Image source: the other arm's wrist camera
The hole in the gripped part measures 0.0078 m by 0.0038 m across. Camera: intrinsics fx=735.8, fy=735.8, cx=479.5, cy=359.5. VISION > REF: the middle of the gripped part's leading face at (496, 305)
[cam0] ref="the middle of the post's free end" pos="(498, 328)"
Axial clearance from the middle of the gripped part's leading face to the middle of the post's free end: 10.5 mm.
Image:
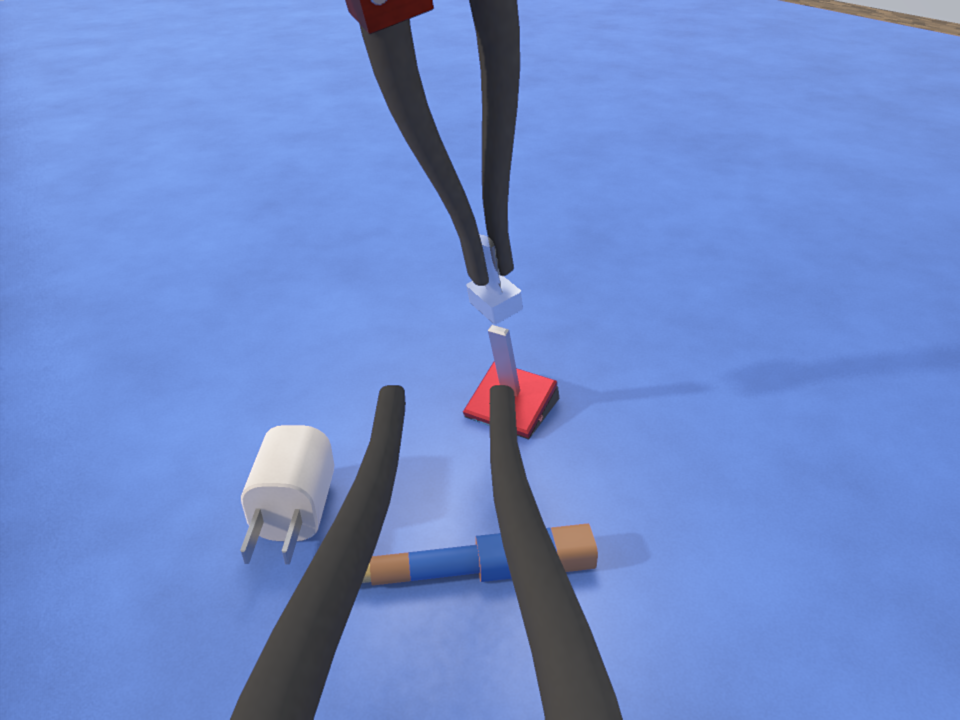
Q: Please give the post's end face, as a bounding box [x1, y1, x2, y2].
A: [490, 325, 505, 332]

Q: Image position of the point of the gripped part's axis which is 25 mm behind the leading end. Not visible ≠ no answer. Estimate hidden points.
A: (486, 249)

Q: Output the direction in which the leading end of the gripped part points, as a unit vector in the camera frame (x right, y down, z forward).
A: [0.14, 0.69, 0.71]

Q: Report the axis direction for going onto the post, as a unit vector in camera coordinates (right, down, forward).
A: [0.15, 0.63, 0.76]

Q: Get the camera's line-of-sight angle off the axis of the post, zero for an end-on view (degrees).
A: 43 degrees

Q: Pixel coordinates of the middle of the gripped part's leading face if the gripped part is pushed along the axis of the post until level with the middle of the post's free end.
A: (500, 325)

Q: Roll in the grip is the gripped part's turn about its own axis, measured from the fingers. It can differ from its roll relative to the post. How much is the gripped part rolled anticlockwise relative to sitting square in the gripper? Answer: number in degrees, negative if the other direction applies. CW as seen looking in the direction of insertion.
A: +8

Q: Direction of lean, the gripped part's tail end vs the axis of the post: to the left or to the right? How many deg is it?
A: right, 1 degree

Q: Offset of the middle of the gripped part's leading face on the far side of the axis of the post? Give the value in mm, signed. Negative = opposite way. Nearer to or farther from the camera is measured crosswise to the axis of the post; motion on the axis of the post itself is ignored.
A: +1.3

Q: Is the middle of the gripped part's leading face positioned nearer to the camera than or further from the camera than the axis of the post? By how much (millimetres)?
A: further, 1.3 mm

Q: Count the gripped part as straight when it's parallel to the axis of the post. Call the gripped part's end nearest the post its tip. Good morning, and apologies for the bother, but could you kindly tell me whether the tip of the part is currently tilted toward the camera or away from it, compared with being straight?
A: Toward

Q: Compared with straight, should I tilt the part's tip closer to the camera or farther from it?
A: Farther from the camera.

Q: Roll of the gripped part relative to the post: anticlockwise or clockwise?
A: clockwise

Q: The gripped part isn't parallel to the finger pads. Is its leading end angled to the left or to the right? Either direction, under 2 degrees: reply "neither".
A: left
